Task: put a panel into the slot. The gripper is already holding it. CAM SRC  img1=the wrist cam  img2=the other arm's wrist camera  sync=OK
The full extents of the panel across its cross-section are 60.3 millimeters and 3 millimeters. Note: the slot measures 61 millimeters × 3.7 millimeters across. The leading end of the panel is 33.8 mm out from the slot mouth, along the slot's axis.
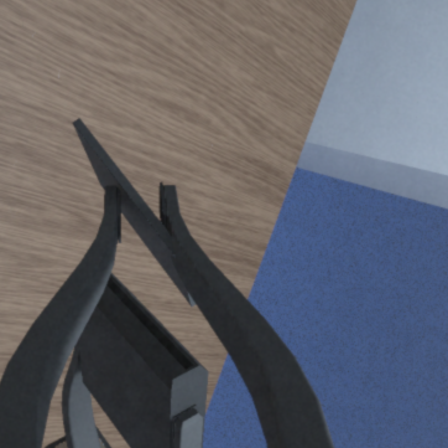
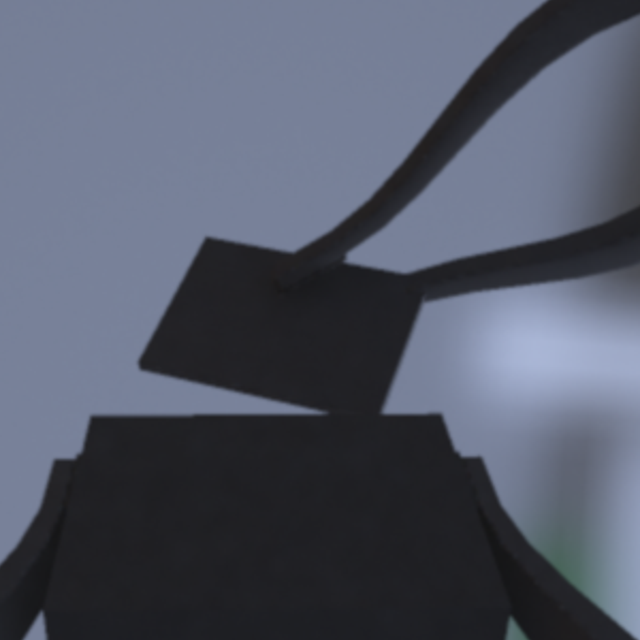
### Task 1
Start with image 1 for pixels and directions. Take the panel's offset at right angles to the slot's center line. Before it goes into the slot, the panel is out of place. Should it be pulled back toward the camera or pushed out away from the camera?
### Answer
Pulled back
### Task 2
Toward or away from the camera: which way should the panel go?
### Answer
Toward the camera
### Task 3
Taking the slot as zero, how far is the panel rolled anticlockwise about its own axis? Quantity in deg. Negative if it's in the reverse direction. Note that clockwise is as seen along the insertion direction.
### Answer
-2
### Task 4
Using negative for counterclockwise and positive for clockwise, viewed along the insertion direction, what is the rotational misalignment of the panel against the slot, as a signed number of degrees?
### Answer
+2°
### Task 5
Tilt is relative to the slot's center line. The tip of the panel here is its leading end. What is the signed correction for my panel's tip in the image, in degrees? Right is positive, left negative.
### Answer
-8°
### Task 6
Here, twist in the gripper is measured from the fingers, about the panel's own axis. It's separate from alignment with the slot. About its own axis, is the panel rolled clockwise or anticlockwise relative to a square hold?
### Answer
Anticlockwise
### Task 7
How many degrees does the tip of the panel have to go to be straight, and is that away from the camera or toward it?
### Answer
32°, toward the camera
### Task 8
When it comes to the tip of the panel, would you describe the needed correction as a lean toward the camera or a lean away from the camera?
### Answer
Toward
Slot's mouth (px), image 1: (142, 317)
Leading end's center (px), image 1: (146, 240)
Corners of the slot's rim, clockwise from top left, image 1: (98, 276), (106, 273), (193, 365), (185, 369)
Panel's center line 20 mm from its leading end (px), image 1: (138, 217)
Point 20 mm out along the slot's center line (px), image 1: (142, 276)
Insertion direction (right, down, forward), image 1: [0.01, 0.87, 0.50]
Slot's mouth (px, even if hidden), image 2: (269, 453)
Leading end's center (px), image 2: (254, 393)
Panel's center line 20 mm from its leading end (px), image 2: (282, 331)
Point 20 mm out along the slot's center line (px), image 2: (266, 407)
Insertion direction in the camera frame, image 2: [0.02, 0.52, -0.85]
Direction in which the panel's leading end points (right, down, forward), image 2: [-0.35, 0.79, -0.50]
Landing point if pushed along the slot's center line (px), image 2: (257, 468)
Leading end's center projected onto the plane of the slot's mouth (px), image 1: (146, 309)
